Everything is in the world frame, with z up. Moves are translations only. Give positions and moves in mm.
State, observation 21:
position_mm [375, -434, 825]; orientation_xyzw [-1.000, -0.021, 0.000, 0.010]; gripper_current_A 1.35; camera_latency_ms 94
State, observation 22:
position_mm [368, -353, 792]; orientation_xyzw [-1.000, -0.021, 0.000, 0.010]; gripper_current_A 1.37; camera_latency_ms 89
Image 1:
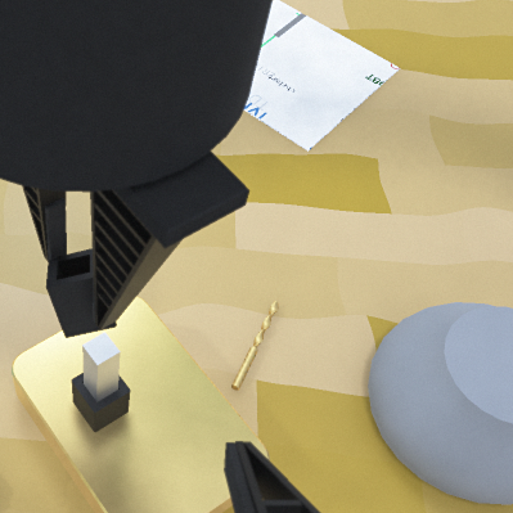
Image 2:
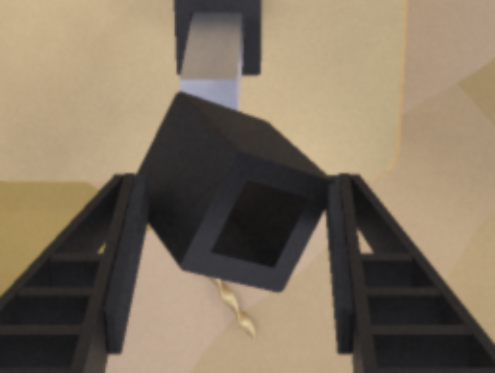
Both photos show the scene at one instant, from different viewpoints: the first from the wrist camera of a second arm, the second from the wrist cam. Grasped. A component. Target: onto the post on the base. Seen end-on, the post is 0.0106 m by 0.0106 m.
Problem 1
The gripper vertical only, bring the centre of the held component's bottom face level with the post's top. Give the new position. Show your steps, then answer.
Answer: Now at [368, -353, 792]
Move by [0, 0, -27]
x: 368 + 0 = 368
y: -353 + 0 = -353
z: 792 - 27 = 765
So: [368, -353, 765]
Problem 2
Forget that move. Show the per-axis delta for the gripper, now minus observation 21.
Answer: [-7, 81, -33]
